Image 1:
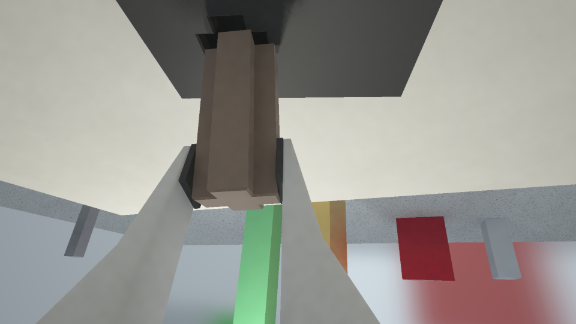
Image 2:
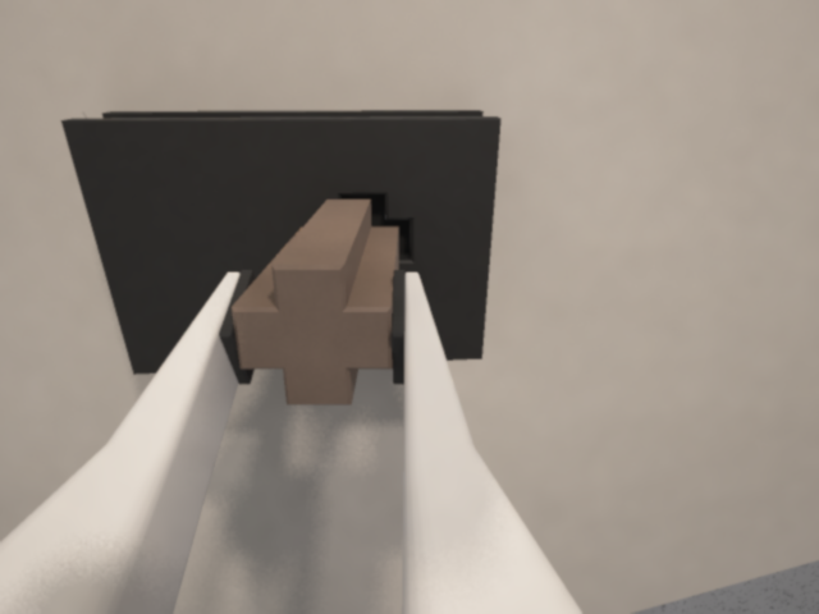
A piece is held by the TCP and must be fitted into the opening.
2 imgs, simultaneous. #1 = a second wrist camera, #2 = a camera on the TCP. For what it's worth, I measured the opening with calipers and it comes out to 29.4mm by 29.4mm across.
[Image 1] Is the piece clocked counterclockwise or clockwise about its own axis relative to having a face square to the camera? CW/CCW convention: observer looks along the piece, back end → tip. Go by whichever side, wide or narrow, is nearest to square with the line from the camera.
Counterclockwise
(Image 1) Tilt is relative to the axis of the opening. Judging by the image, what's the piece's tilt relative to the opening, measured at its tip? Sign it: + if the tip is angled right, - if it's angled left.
-6°
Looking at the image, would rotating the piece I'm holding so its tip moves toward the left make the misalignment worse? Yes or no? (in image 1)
Yes
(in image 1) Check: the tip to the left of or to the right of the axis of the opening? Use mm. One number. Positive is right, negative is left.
+4
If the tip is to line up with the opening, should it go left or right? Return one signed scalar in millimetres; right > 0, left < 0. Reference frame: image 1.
-4
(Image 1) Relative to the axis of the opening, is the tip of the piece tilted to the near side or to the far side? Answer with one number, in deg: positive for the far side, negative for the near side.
-2
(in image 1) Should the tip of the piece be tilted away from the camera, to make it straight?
Yes
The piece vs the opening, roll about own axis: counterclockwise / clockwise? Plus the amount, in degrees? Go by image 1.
0 degrees
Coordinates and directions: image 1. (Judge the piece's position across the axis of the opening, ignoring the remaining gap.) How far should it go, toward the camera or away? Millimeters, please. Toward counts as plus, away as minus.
-1 mm
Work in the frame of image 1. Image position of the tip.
(242, 56)
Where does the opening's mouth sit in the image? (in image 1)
(235, 46)
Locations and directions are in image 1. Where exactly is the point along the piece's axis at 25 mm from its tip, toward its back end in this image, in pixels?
(241, 105)
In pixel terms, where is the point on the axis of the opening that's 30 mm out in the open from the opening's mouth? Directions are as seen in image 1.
(225, 102)
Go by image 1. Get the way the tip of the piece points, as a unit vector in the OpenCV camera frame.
[-0.04, -0.93, 0.37]
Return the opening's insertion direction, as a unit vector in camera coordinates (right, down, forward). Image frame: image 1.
[0.06, -0.91, 0.42]
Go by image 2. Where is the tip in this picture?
(351, 247)
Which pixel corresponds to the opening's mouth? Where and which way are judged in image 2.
(364, 242)
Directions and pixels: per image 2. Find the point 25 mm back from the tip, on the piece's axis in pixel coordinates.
(340, 272)
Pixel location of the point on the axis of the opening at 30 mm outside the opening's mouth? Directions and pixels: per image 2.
(365, 278)
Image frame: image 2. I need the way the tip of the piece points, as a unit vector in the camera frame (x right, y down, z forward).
[0.00, -0.38, 0.93]
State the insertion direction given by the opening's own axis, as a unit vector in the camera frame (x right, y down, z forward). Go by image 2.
[-0.09, -0.44, 0.90]
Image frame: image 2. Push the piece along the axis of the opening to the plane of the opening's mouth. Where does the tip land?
(351, 241)
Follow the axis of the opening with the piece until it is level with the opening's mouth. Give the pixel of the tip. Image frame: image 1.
(244, 47)
